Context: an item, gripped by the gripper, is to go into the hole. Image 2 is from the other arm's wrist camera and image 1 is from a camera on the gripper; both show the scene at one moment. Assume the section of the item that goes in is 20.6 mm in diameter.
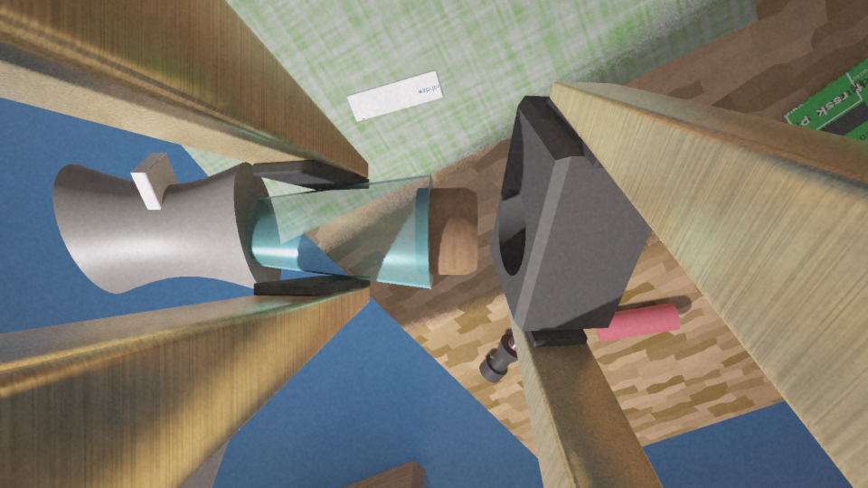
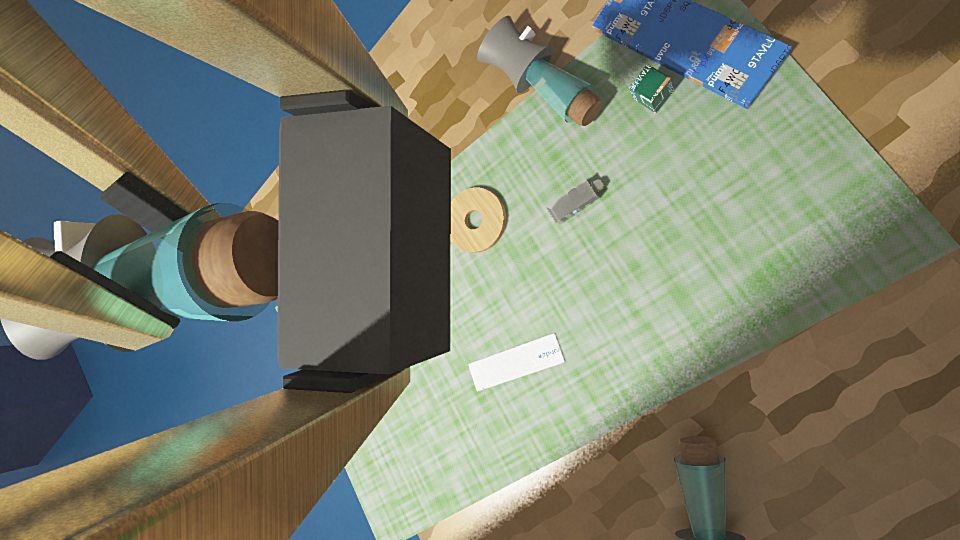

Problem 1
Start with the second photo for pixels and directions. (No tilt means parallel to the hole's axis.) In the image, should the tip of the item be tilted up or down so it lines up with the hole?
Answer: down
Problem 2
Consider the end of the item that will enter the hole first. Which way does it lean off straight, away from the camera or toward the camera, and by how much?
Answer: Toward the camera, 9.1°
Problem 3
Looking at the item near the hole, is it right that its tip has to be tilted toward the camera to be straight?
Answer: No
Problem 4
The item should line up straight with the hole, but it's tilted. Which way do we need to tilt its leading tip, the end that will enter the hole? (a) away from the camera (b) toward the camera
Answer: a
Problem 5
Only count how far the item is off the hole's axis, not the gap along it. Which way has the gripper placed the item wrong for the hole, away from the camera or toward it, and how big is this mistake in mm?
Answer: Toward the camera, 4 mm.
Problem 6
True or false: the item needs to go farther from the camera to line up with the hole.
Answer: True
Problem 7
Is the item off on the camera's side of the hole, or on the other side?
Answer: the camera's side
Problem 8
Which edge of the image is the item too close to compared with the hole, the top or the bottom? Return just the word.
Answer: top
